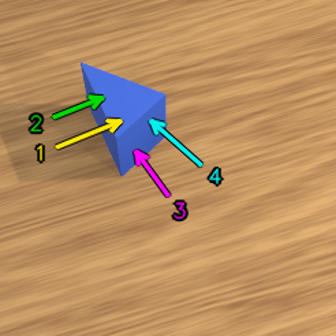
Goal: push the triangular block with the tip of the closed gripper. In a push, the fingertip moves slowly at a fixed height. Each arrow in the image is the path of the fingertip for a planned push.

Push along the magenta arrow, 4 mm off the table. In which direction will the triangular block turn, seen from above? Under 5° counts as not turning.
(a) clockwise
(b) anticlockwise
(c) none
c
